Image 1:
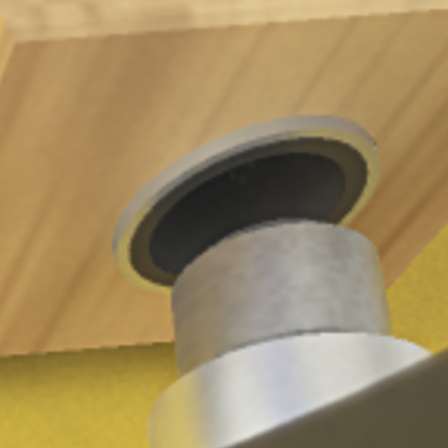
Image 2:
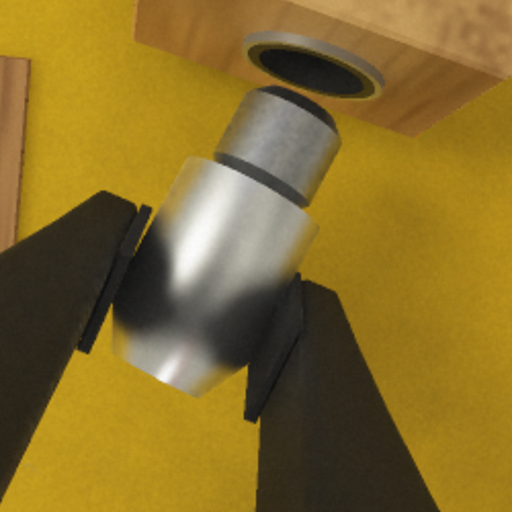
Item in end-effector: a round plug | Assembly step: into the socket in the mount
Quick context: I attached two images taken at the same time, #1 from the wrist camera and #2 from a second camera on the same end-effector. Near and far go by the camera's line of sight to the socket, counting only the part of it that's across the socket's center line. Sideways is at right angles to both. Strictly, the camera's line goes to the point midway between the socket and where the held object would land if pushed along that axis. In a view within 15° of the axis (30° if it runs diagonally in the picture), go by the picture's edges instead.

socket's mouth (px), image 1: (244, 218)
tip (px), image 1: (268, 261)
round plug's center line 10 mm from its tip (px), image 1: (284, 366)
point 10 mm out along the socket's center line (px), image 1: (283, 316)
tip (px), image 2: (301, 105)
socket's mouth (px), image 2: (311, 72)
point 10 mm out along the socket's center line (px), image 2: (290, 140)
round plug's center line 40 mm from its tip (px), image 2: (161, 364)
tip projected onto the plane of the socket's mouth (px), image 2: (311, 70)
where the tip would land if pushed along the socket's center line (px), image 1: (248, 211)
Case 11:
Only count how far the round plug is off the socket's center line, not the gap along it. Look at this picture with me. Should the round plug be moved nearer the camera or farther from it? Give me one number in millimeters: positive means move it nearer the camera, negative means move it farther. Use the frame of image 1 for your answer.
-0.8 mm
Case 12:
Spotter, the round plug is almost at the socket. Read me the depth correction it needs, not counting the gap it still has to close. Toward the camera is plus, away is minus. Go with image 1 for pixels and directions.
-0.8 mm
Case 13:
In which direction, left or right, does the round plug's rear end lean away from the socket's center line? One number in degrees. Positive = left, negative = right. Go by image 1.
9.4
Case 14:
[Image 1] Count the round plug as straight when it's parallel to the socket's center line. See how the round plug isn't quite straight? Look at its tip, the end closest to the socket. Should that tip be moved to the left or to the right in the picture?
Left
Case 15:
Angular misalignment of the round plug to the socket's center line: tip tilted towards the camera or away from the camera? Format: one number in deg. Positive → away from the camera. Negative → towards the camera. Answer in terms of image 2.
0.4
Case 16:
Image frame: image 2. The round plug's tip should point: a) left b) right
a
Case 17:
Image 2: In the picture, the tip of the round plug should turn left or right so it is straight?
left
